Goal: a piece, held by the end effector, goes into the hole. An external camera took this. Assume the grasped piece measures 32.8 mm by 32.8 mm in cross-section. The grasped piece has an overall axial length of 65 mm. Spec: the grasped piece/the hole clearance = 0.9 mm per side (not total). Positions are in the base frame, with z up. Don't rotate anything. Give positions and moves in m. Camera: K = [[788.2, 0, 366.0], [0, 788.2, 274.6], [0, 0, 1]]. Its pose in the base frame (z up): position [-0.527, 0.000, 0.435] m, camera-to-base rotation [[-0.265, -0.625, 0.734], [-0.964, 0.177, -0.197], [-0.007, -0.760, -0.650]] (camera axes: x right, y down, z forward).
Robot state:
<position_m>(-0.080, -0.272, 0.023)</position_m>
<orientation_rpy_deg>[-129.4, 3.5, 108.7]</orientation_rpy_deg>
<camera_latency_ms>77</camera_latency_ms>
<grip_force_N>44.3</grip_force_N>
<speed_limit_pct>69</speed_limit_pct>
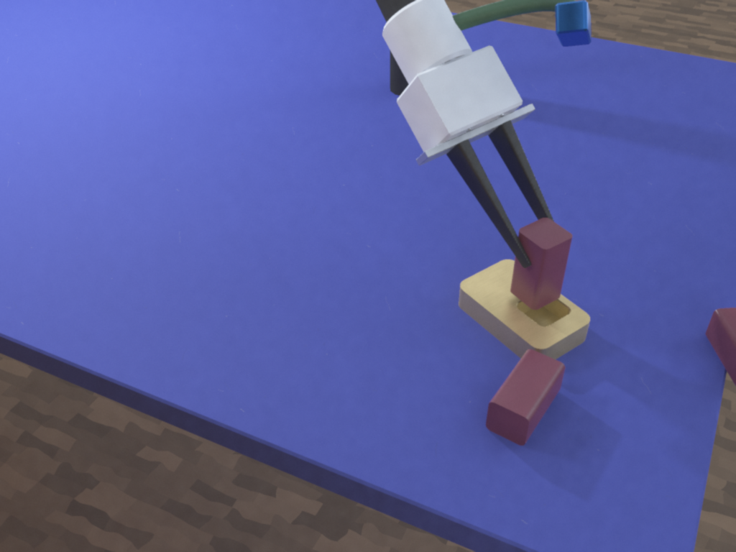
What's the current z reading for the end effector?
0.023 m
